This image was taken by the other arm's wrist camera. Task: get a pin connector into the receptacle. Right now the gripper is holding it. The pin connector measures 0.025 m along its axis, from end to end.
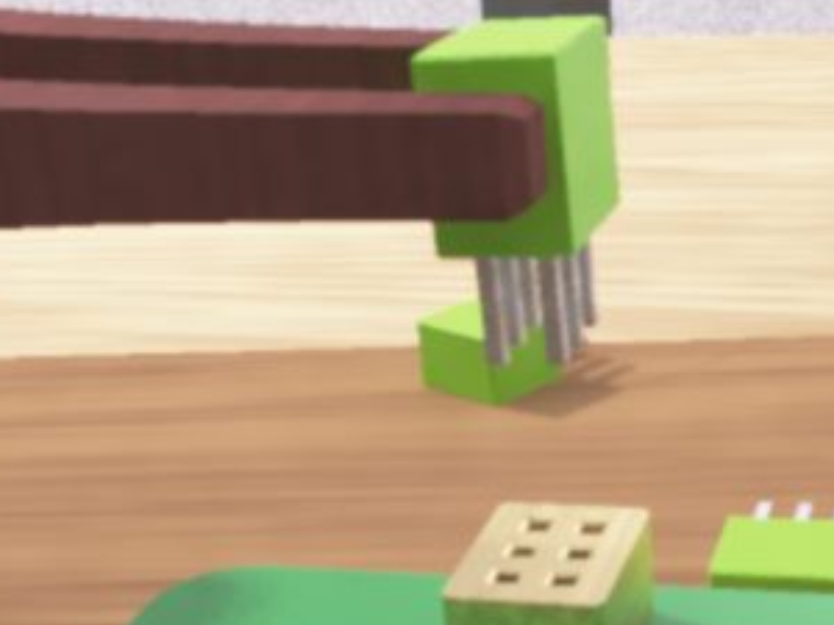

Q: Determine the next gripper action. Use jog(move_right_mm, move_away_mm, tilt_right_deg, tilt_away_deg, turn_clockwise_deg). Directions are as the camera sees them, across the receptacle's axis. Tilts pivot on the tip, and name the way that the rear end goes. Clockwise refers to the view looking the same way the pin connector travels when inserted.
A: jog(-1.0, -1.2, 2, -2, 0)

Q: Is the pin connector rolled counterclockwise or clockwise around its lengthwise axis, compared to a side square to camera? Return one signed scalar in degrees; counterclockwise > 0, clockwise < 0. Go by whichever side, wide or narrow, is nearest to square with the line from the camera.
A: -17

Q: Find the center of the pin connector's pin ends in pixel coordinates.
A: (544, 343)

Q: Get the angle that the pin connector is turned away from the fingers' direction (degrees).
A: 88

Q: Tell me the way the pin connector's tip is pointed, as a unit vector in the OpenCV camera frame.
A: [0.07, 0.90, 0.44]

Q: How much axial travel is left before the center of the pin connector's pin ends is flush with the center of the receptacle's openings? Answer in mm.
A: 19 mm

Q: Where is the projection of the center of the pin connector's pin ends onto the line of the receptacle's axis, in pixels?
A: (532, 348)

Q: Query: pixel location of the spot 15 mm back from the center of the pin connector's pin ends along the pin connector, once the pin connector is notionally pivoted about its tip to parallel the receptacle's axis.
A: (530, 163)

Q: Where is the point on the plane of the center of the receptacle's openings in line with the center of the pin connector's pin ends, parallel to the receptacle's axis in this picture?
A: (560, 544)
